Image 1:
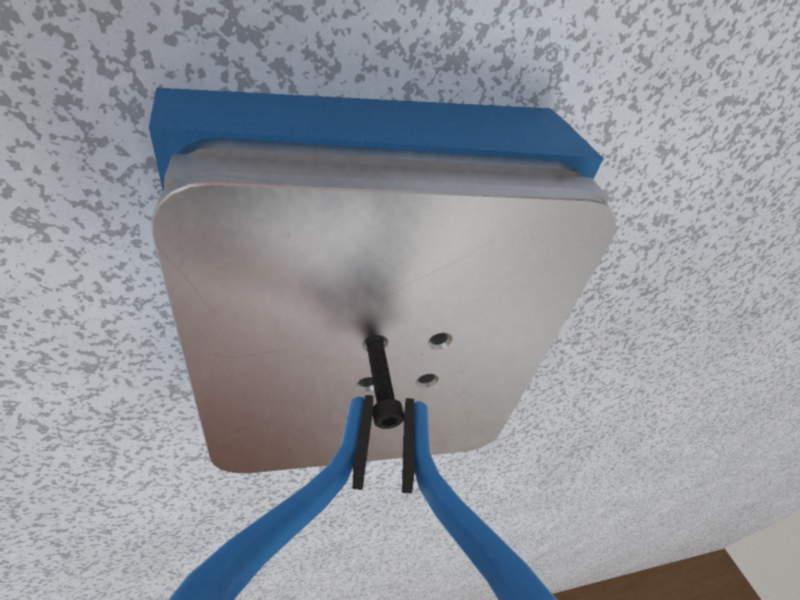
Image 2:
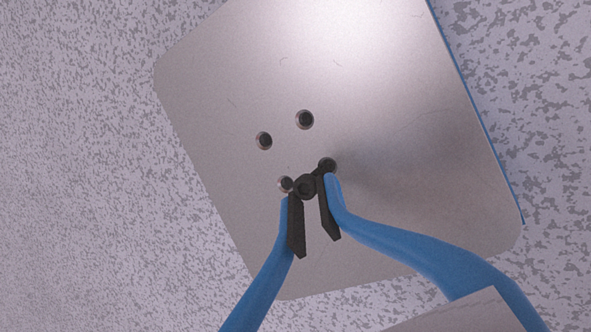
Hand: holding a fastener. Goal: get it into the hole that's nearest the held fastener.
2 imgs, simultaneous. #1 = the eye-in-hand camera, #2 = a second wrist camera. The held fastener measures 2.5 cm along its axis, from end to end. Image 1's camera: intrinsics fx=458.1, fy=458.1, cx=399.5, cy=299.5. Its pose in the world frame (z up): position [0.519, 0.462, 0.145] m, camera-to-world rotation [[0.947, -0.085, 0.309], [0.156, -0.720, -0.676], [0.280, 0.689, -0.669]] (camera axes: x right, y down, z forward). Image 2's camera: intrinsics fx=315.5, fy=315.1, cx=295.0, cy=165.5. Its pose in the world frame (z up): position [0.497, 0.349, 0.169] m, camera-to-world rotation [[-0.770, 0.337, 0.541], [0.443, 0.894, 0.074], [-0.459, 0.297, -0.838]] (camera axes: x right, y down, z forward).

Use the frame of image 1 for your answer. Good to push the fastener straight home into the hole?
Yes. It's lined up and straight, so slide it straight in.

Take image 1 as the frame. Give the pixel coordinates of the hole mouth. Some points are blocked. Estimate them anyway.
(375, 343)

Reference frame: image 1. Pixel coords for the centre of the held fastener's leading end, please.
(374, 343)

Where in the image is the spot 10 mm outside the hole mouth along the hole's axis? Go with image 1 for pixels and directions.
(380, 371)

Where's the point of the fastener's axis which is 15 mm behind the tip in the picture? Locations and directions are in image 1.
(383, 387)

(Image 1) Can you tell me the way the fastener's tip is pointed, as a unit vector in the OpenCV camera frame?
[-0.18, -0.69, 0.70]

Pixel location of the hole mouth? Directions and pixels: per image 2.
(327, 166)

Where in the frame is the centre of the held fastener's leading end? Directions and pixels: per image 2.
(327, 167)

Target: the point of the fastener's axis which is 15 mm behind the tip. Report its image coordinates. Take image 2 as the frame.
(314, 179)

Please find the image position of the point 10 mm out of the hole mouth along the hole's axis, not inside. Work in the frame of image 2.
(319, 174)

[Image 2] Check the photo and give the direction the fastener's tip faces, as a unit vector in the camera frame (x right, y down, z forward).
[0.38, -0.26, 0.89]

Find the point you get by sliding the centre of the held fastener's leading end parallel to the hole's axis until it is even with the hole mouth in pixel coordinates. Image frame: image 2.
(327, 167)

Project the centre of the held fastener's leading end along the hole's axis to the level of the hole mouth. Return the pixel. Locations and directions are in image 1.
(374, 343)
